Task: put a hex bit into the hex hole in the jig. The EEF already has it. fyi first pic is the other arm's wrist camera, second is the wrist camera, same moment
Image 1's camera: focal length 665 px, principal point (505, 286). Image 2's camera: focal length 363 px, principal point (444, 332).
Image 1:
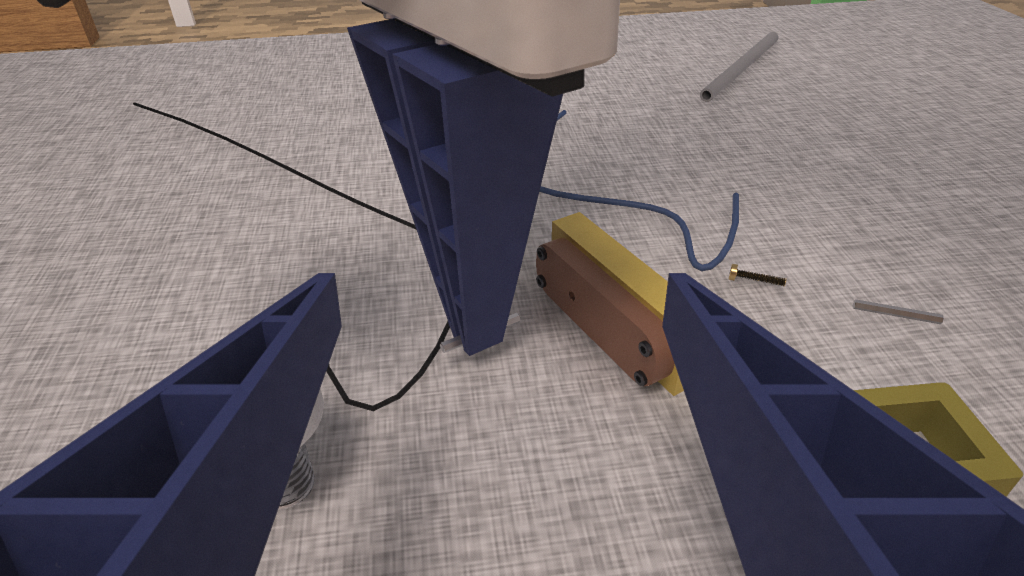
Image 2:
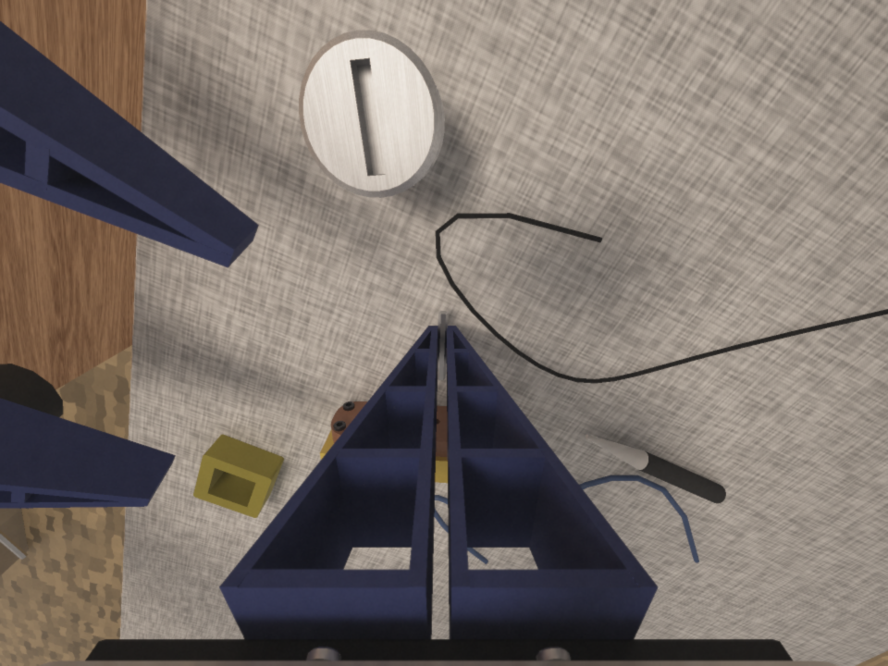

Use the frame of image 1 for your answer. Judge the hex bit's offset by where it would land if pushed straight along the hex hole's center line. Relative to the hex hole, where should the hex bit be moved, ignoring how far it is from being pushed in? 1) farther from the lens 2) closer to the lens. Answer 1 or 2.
2
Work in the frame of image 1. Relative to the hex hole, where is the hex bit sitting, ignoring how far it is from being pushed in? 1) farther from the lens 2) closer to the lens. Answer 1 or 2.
1
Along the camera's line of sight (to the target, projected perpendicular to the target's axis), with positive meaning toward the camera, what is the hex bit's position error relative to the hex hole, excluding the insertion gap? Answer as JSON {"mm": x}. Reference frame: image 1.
{"mm": -2.5}
